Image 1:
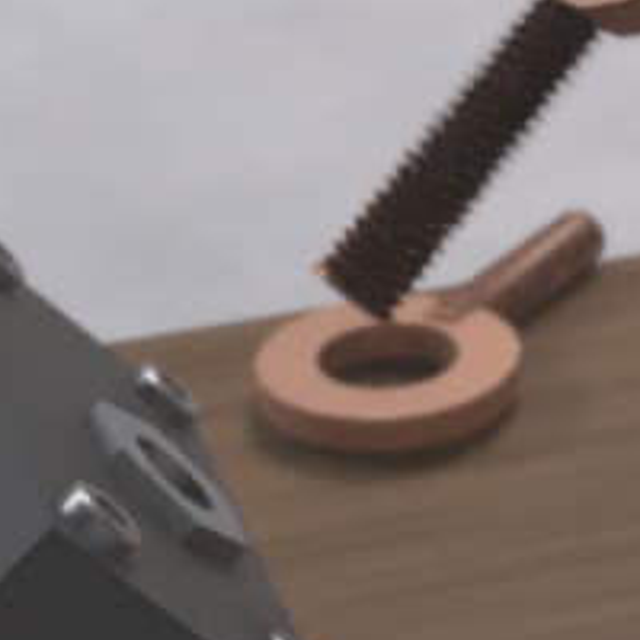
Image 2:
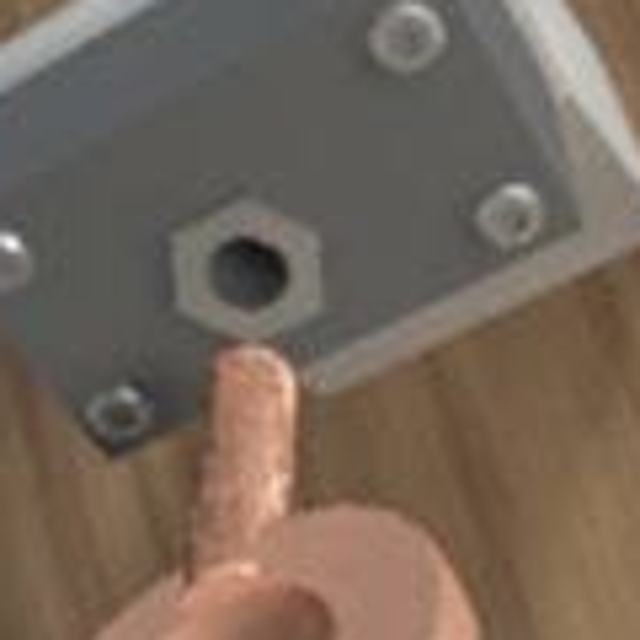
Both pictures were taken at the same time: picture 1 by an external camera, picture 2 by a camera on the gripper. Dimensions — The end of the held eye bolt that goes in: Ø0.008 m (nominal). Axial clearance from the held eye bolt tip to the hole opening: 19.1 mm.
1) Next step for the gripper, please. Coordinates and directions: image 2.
Swing the held eye bolt's tail end 7° further from the camera, pivoting on its tip. Shift the held eye bolt 1.5 mm to the left. Then guide it straight in.
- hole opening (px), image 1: (175, 473)
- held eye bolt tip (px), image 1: (349, 297)
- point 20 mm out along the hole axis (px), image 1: (354, 289)
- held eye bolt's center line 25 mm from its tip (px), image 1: (545, 44)
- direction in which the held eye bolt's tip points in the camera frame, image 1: [-0.61, 0.79, -0.05]
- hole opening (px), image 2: (247, 274)
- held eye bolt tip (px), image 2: (250, 385)
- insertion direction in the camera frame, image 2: [-0.01, -0.58, 0.82]
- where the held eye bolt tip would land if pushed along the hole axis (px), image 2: (262, 275)
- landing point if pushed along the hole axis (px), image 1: (179, 472)
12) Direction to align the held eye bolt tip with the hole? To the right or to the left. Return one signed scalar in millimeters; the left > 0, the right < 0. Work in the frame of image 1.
0.2
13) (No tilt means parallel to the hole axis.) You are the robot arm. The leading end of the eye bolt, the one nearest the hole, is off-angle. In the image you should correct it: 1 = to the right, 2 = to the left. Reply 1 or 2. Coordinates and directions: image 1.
2
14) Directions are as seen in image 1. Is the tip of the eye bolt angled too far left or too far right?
Too far right
